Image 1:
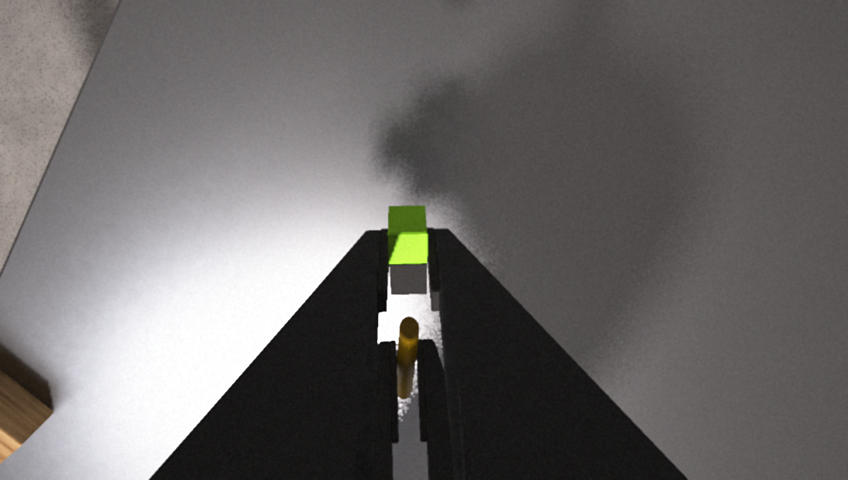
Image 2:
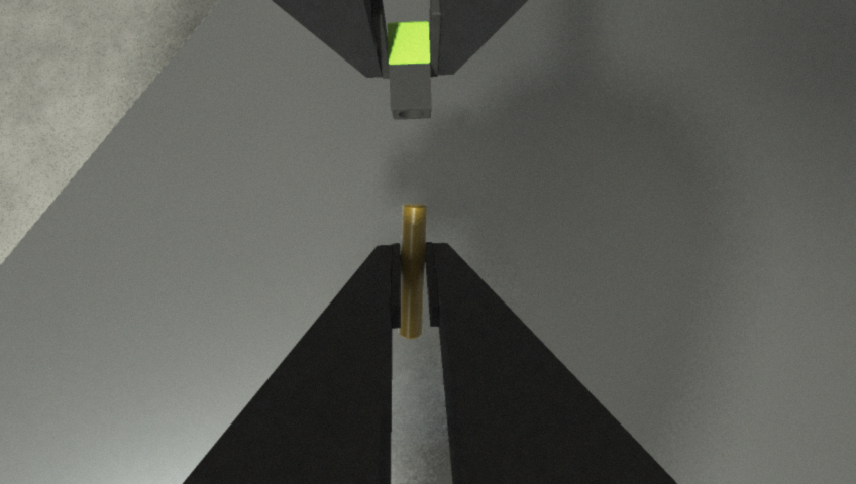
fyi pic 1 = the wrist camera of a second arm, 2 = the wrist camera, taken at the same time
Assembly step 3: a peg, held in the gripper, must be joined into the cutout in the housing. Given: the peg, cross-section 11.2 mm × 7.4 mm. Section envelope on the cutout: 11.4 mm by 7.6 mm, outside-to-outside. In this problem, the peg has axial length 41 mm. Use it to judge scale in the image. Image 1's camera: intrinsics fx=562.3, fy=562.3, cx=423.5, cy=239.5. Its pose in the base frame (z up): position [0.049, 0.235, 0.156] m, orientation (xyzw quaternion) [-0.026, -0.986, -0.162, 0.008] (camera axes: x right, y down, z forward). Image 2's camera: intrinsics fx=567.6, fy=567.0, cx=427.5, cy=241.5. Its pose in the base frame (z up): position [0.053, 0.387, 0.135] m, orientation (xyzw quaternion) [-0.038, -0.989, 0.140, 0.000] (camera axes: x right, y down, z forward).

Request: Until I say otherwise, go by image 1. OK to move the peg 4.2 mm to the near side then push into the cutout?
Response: No. Tilt the peg's rear end 4° right and 8° to the near side, pivoting on its leading end. Then make that move, and guide it straight in.
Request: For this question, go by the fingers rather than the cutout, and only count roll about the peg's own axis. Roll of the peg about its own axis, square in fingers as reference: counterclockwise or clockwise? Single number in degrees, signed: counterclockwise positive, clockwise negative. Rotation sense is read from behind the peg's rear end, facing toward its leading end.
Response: 0
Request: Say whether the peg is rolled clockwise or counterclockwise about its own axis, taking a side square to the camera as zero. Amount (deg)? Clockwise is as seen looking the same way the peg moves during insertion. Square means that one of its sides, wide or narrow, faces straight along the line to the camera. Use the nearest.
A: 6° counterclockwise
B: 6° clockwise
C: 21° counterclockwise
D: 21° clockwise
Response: B
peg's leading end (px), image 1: (409, 327)
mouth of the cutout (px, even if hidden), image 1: (408, 279)
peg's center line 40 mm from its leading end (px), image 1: (403, 387)
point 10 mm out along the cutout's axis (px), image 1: (409, 302)
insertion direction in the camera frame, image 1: [0.00, -0.81, -0.59]
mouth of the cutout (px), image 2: (411, 114)
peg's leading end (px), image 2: (414, 203)
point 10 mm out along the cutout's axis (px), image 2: (412, 148)
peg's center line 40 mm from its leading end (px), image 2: (410, 331)
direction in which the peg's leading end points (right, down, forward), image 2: [0.04, -0.99, -0.17]
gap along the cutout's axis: 25.7 mm
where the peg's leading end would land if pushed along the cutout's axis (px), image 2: (411, 117)
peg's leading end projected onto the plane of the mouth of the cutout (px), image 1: (408, 271)
